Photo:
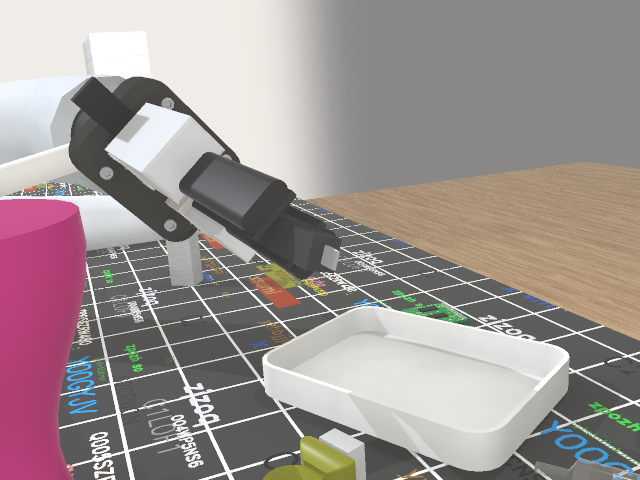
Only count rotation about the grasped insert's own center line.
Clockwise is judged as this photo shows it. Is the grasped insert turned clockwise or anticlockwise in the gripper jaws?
Anticlockwise
